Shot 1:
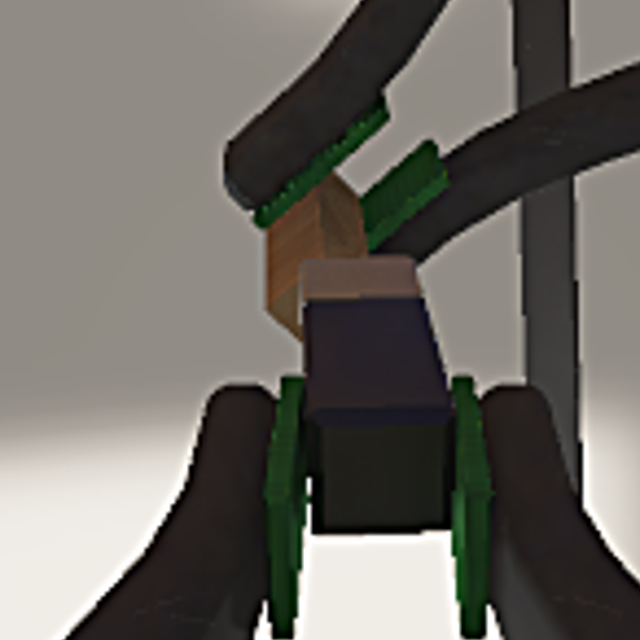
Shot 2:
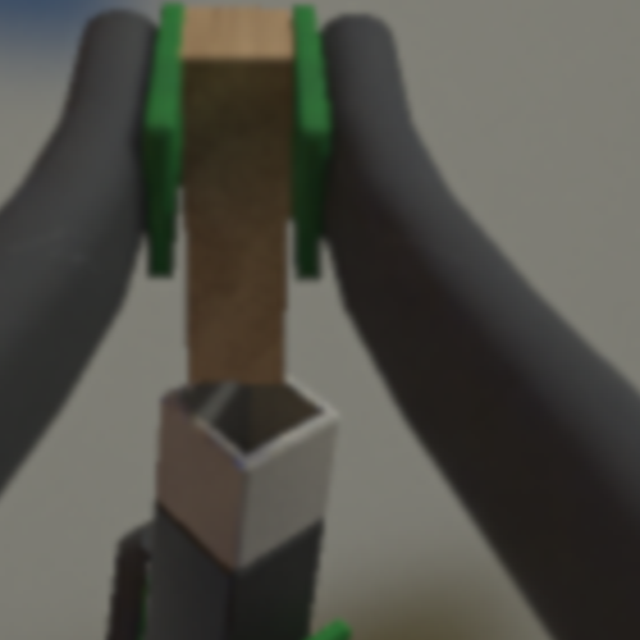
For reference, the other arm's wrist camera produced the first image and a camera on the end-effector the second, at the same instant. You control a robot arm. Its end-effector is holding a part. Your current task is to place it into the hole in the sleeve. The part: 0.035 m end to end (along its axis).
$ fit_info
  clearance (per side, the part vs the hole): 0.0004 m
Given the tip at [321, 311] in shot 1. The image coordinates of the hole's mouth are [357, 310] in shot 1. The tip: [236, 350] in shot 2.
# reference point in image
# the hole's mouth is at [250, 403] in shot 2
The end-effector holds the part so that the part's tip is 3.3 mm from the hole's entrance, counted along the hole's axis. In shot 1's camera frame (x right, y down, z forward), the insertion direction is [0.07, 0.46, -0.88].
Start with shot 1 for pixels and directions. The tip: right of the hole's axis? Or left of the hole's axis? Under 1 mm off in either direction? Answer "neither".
left
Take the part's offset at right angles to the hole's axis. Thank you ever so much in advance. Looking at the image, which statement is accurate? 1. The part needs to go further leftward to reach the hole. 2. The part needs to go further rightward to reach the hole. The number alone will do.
2
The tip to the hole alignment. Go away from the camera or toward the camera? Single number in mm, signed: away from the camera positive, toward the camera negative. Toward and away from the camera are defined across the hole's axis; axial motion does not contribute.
-1
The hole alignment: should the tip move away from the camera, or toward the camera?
toward
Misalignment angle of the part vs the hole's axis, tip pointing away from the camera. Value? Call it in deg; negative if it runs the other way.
+6
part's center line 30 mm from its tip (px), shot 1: [313, 209]
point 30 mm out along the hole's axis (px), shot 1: [344, 227]
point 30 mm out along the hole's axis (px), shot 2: [278, 131]
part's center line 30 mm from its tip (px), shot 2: [237, 85]
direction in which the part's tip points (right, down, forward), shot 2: [0.00, 0.89, 0.46]
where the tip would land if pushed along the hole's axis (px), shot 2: [233, 377]
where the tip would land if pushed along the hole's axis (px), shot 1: [322, 322]
